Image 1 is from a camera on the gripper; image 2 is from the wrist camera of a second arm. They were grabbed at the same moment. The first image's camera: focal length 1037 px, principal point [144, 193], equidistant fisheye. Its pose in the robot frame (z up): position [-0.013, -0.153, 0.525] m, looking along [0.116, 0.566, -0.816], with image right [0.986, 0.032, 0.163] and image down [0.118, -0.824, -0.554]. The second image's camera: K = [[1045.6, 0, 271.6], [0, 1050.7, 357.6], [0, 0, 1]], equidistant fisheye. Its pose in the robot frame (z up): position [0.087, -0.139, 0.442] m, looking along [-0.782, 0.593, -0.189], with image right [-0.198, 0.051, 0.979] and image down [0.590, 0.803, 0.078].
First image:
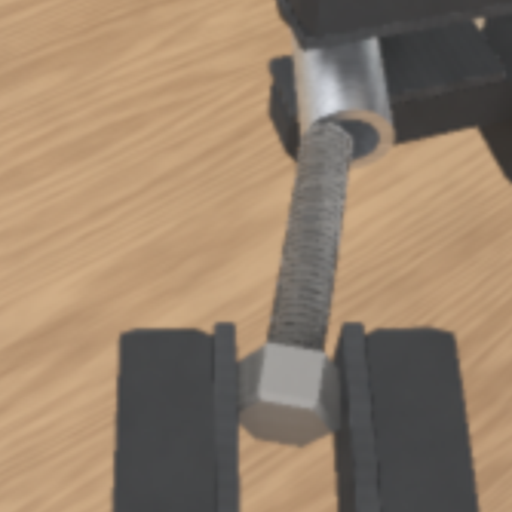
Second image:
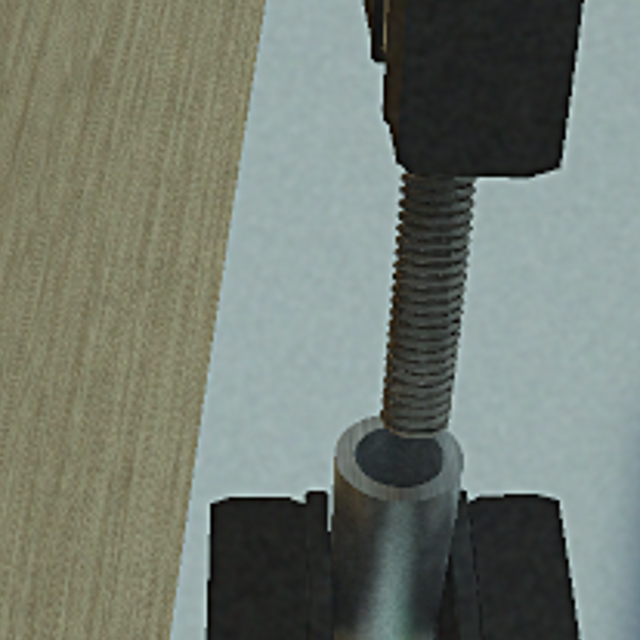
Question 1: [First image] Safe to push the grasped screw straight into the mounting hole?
No. Tilt the grasped screw's tail end 11 deg to the right and 4 deg further from the camera, pivoting on its leading end. Move the grasped screw 2.4 mm to the right and 1.9 mm further from the camera. Then slide it straight in.

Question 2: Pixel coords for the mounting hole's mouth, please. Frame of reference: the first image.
[348, 140]

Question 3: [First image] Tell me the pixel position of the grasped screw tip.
[327, 140]

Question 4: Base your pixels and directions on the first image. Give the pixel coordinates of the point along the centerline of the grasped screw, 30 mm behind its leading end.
[291, 368]

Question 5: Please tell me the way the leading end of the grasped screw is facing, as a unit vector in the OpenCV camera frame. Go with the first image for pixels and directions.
[0.22, -0.76, 0.61]

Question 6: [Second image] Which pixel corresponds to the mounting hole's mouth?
[399, 455]

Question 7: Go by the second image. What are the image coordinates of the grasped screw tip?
[414, 423]

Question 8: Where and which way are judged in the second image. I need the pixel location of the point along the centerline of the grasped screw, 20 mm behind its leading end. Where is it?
[437, 193]

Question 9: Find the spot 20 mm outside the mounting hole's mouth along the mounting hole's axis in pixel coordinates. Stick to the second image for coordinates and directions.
[420, 246]

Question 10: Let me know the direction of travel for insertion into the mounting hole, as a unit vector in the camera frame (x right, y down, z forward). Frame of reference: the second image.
[0.00, 0.80, 0.60]

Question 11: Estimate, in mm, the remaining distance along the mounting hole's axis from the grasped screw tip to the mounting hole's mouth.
1.2 mm

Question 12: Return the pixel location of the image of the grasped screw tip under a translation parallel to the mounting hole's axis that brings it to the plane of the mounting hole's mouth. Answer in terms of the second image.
[413, 434]

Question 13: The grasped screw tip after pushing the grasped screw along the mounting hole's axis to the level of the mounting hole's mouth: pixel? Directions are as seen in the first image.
[326, 132]
